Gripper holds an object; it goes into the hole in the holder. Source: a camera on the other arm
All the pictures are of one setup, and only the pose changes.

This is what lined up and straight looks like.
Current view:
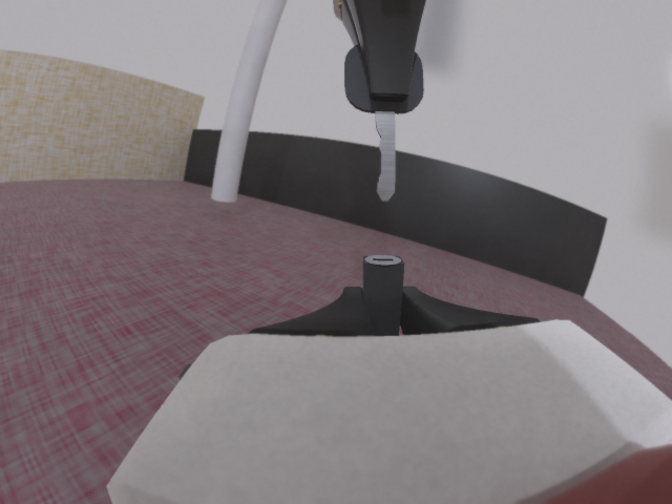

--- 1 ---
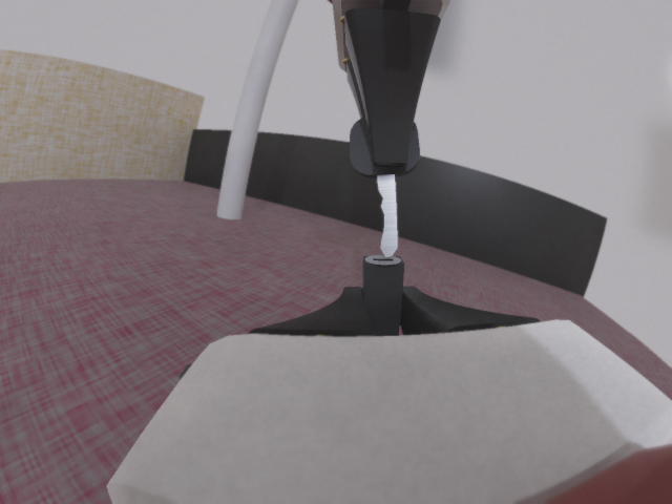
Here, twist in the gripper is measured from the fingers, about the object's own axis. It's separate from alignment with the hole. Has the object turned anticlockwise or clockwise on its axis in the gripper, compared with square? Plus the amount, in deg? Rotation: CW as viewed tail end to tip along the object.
13° clockwise
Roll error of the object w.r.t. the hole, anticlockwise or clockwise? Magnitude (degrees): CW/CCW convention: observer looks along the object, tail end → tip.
13° clockwise
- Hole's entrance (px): (383, 259)
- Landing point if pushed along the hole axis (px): (388, 259)

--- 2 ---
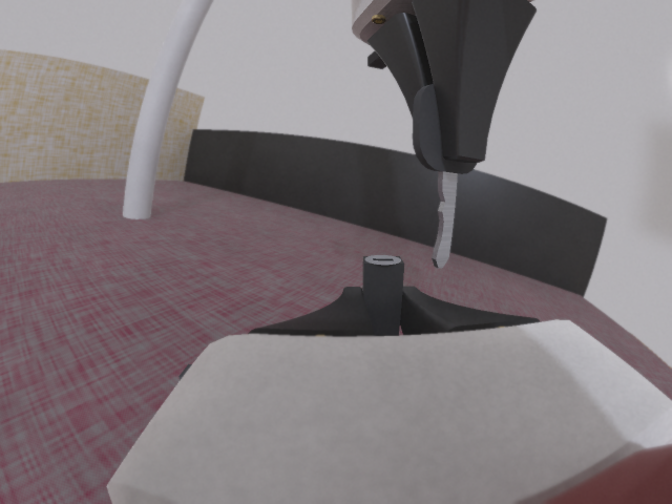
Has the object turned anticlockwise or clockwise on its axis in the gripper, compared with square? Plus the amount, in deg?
4° anticlockwise
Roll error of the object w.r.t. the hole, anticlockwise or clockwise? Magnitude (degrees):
26° anticlockwise
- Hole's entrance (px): (383, 259)
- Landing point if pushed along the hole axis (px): (438, 267)

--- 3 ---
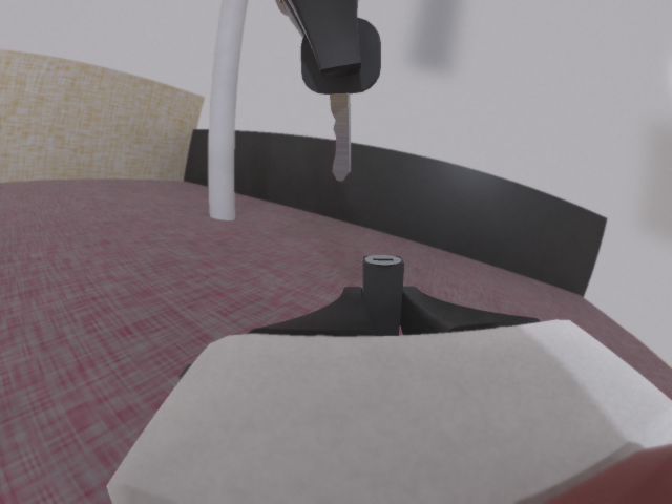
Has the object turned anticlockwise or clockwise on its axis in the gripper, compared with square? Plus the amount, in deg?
19° clockwise
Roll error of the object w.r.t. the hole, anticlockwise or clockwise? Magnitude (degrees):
19° clockwise
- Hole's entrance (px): (383, 259)
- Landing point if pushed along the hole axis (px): (341, 255)

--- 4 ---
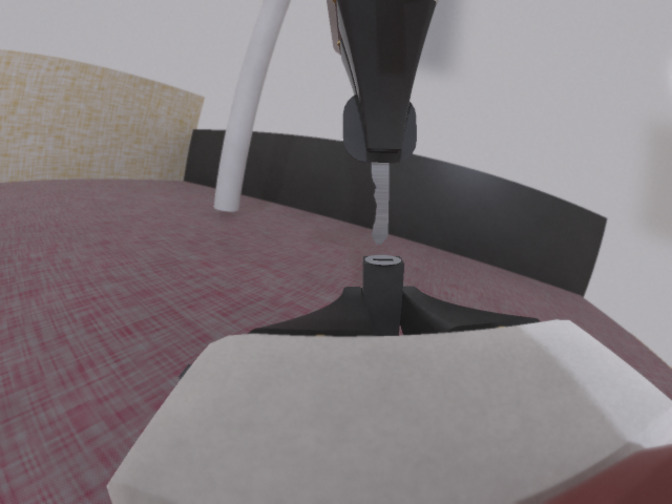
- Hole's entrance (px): (383, 259)
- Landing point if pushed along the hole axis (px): (378, 253)

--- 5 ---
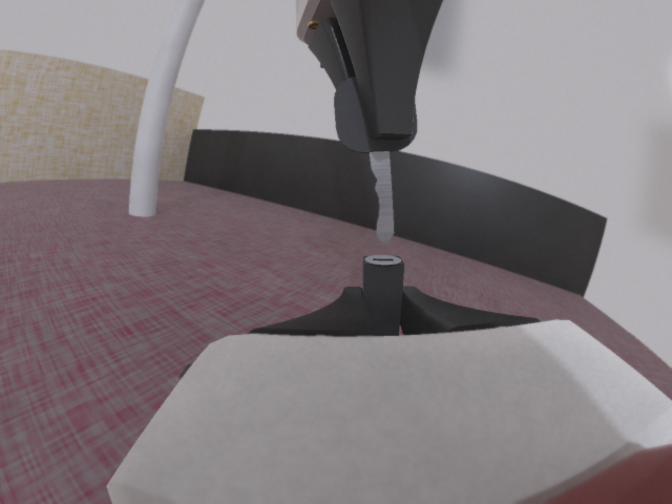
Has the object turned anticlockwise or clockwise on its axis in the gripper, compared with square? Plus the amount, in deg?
21° clockwise
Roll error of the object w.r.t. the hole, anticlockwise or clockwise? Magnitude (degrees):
0°
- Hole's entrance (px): (383, 259)
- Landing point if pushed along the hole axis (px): (383, 260)

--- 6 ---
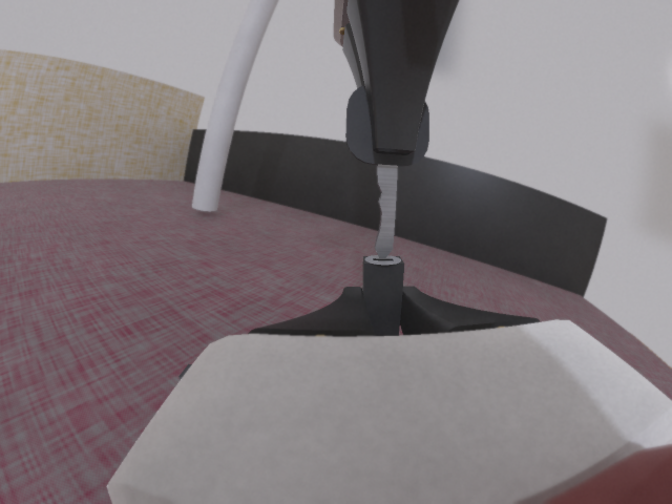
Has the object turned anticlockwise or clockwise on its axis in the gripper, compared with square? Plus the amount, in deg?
0°
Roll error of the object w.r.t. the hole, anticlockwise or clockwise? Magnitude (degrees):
4° anticlockwise
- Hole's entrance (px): (383, 259)
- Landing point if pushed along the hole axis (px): (381, 263)

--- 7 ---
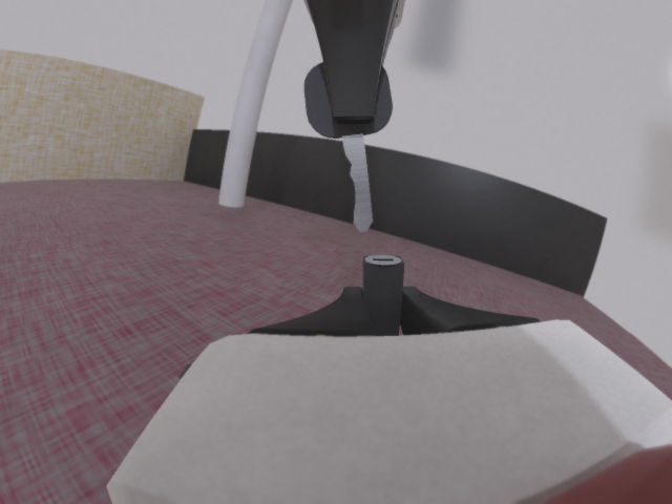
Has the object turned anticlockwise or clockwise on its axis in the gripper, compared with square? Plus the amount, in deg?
0°
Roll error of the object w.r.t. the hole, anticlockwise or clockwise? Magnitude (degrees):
3° clockwise
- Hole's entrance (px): (383, 259)
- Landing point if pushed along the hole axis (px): (362, 265)
